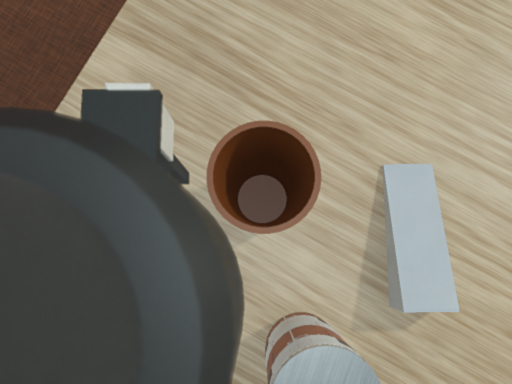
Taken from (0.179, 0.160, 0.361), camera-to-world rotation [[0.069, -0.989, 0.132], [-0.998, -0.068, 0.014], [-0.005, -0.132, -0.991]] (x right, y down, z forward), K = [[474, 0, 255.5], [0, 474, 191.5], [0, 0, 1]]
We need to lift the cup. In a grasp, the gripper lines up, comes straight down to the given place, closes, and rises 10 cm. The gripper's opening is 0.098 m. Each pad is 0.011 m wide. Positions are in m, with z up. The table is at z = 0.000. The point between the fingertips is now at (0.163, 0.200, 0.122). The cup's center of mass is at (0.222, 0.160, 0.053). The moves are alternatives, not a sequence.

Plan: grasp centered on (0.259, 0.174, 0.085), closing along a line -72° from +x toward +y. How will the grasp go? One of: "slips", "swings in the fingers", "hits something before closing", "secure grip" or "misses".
misses

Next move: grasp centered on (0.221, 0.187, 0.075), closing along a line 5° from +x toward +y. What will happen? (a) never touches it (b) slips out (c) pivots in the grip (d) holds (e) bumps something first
b

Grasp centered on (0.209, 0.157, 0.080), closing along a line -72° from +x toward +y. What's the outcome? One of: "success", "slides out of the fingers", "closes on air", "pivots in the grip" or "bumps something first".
success

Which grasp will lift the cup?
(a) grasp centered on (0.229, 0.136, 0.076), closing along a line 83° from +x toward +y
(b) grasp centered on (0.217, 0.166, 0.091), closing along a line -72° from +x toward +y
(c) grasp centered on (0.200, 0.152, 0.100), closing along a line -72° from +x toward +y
(b)

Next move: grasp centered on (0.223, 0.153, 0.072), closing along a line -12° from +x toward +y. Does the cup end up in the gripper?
Yes.

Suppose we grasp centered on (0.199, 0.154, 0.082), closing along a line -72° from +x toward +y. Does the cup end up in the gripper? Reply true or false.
false

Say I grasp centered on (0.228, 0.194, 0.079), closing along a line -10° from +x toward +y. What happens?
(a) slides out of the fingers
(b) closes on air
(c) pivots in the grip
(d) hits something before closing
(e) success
a
